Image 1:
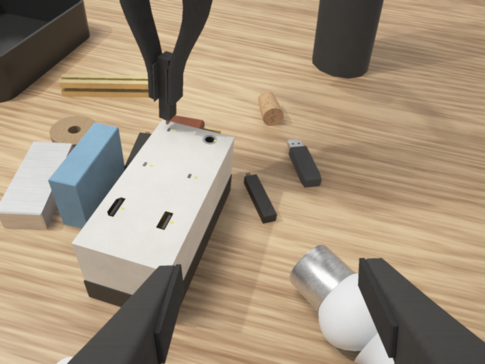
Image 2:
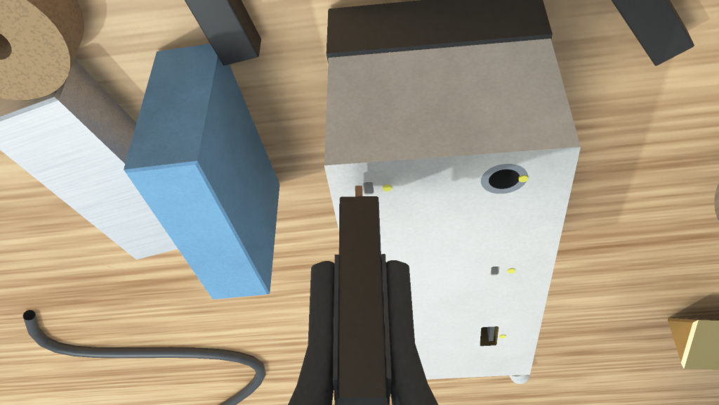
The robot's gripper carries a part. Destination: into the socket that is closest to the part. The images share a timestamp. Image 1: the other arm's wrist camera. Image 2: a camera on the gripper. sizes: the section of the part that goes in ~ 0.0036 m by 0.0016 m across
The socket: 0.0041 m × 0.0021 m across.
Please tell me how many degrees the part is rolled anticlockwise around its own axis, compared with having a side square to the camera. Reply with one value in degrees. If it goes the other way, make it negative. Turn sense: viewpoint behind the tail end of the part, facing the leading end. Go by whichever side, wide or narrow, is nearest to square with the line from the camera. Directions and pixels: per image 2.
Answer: -1
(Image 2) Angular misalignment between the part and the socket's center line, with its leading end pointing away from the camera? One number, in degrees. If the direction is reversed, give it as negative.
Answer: 3
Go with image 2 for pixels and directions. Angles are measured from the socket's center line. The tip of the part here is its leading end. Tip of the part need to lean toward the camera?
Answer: Yes
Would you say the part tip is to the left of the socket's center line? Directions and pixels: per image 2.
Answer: Yes
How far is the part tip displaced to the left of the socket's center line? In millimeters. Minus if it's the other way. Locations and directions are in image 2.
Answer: 2.2
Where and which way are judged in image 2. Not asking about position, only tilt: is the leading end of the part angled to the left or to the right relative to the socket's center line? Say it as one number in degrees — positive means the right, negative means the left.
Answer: -1
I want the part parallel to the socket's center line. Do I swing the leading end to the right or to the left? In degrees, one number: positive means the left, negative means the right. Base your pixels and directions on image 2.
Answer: -1
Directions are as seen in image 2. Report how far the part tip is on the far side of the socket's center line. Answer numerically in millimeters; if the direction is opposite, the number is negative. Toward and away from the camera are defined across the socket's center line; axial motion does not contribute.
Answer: -2.7
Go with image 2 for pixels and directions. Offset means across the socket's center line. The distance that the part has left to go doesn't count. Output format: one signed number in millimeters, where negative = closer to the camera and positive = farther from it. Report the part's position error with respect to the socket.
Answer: -2.7
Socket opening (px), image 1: [169, 129]
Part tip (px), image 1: [167, 123]
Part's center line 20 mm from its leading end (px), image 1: [167, 97]
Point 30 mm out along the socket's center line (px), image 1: [167, 91]
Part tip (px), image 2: [358, 190]
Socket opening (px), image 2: [368, 188]
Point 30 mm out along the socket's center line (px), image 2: [370, 310]
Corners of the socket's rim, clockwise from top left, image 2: [363, 183], [372, 182], [374, 194], [365, 194]
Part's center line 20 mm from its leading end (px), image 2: [360, 268]
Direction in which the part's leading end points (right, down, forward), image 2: [-0.01, -0.76, 0.65]
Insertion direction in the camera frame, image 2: [0.00, -0.79, 0.61]
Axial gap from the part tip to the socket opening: 2.8 mm
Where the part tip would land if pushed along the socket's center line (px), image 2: [358, 180]
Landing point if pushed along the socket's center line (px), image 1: [168, 126]
